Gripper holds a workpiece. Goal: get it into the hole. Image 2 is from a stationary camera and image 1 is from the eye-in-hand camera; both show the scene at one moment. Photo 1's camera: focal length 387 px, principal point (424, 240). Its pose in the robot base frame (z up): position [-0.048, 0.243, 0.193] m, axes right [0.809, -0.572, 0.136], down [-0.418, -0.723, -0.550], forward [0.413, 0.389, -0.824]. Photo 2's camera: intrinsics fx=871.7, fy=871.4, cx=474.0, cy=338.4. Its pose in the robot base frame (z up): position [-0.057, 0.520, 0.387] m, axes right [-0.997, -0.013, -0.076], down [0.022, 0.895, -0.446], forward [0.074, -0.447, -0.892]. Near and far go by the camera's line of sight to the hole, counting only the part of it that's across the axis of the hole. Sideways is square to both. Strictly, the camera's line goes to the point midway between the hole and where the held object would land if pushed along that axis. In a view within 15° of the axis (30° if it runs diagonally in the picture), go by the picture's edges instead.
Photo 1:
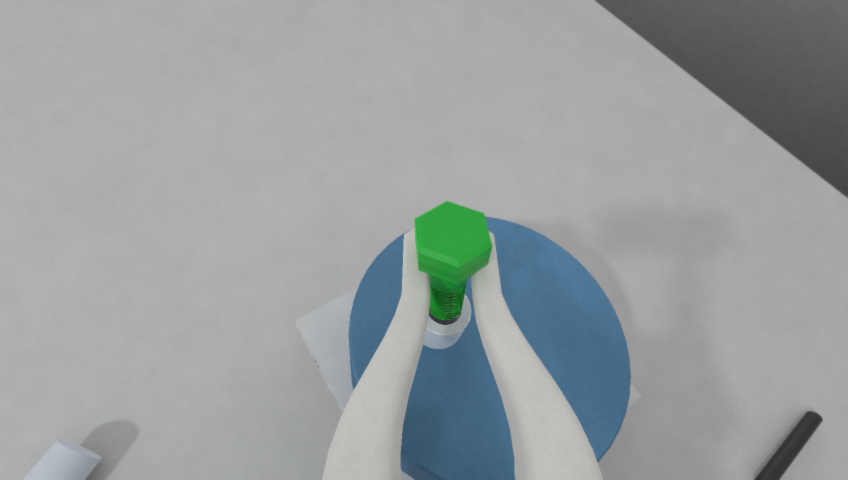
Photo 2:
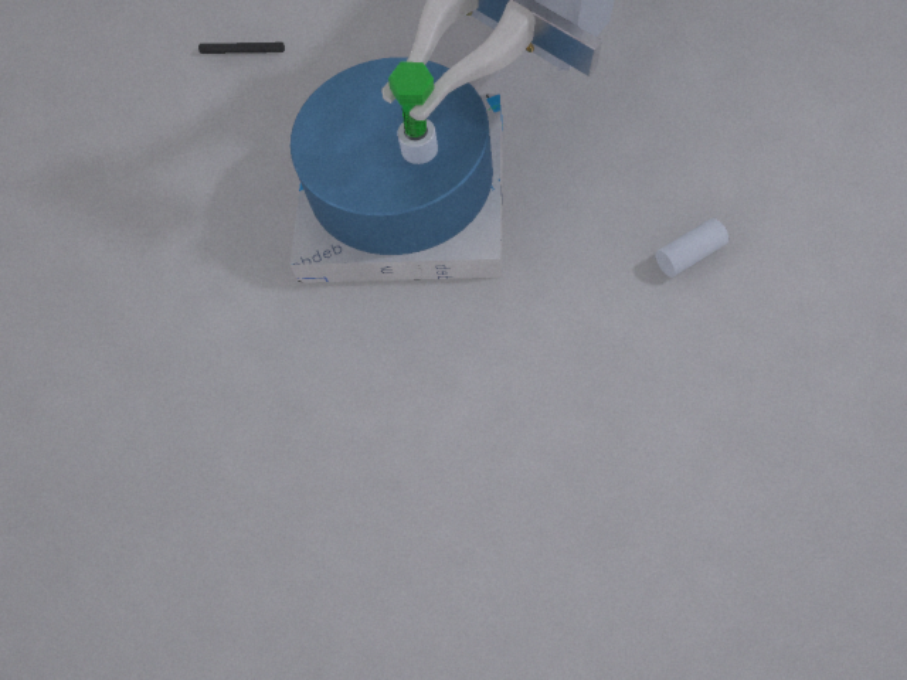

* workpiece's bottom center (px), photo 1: (445, 304)
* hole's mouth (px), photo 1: (444, 307)
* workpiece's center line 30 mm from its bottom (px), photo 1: (451, 244)
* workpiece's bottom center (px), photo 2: (415, 128)
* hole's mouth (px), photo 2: (416, 131)
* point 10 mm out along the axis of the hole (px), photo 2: (412, 115)
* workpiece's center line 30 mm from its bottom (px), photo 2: (411, 85)
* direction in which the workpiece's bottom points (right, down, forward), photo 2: [-0.01, 0.35, 0.94]
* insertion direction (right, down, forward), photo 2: [0.08, 0.45, 0.89]
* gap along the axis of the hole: 1.9 mm
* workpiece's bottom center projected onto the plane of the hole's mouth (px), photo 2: (416, 131)
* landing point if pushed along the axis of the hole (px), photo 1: (444, 307)
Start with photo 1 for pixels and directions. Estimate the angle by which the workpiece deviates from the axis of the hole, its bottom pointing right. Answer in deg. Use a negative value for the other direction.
8.0
